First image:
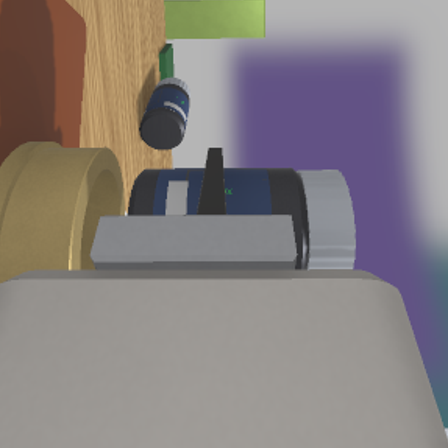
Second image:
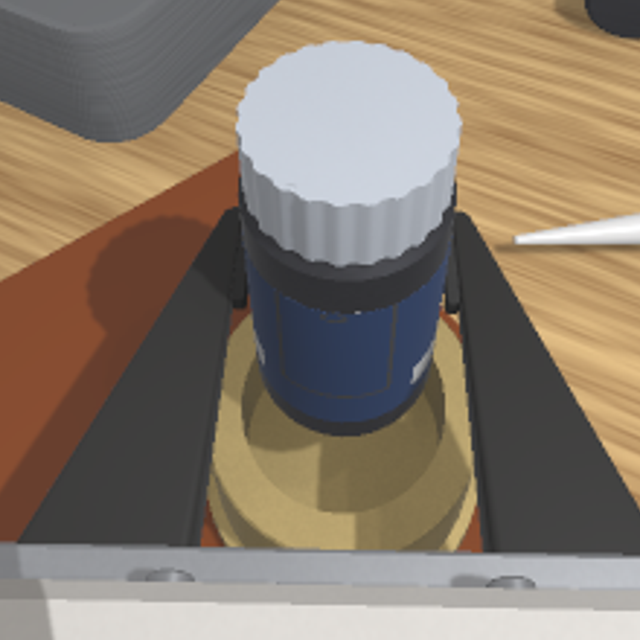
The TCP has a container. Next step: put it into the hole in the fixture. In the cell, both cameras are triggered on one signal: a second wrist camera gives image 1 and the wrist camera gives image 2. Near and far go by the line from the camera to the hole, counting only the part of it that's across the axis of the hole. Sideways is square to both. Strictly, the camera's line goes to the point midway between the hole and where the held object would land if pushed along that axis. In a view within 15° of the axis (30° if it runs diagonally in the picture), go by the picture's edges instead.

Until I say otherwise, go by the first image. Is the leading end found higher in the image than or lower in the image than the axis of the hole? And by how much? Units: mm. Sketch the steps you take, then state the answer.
Leading end at (137, 221), hole at (103, 233)
Gap along the axis ≈ 9.5 mm
Pushed straight in, it lands at (106, 221)
Its miss has a component of 12.1 px toward the top of the picture
Scale that way ≈ 3.58 px/mm
Offset = 12.1 / 3.58 = 3.4 mm
Answer: higher, 3.4 mm
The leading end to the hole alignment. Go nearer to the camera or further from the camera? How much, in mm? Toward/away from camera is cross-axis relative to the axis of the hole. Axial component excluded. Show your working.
The first image: leading end at (137, 221), hole at (103, 233)
The second image: leading end at (344, 350), hole at (343, 397)
Let g be the gap along the axis, d the offset away from the first image's camera, and s the offset downward in the first image
s ≈ -3.4 mm
In the first image it looks 9.7 mm out along the axis: 0.96 g + 0.28 d = 9.7
In the second image it looks 0.0 mm across the axis (right is positive): 0.85 d + 0.53 s = 0.0
Solving: g = 9.5 mm, d = 2.1 mm
Answer: nearer, 2.1 mm
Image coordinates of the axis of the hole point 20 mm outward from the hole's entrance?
(171, 233)
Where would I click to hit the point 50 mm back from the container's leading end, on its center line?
(304, 220)
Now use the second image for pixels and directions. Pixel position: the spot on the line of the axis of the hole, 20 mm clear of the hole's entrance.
(344, 341)
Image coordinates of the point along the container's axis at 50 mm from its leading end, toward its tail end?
(347, 167)
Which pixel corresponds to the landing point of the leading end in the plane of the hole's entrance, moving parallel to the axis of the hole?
(344, 376)
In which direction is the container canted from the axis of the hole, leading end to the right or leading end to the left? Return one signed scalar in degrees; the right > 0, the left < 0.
0
